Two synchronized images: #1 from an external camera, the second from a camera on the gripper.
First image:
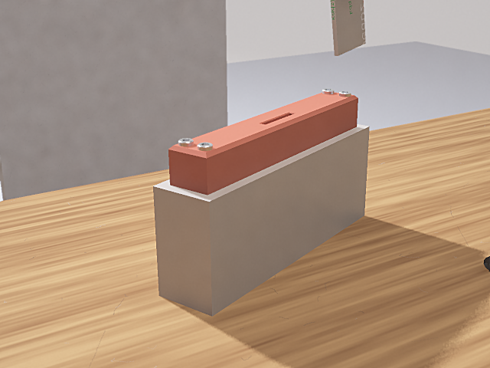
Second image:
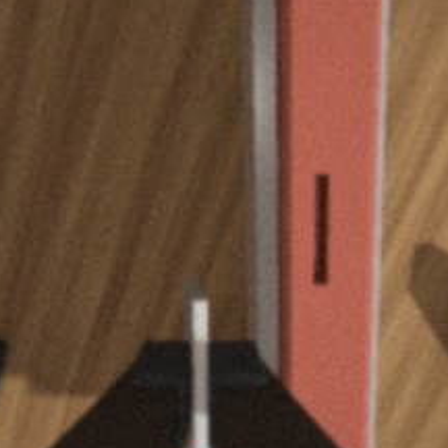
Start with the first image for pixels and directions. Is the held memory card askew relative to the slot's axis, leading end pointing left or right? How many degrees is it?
6° right

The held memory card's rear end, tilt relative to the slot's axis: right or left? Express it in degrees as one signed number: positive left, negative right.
6
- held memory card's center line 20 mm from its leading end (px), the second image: x=196, y=362
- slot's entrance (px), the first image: x=277, y=118
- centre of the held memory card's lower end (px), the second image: x=189, y=338
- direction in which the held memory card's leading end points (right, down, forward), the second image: [-0.08, -0.22, 0.97]
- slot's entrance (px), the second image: x=320, y=230
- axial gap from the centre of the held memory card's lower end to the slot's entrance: 33 mm
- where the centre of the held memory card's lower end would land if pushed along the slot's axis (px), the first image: x=347, y=121
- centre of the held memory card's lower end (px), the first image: x=350, y=49
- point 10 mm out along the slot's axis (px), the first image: x=278, y=97
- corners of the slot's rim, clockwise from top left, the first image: x=260, y=123, x=289, y=112, x=294, y=113, x=265, y=124
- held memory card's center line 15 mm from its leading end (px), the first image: x=348, y=15
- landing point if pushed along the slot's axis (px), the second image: x=192, y=296
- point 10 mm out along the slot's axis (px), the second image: x=327, y=238
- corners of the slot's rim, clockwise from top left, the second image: x=314, y=174, x=327, y=173, x=326, y=284, x=313, y=284
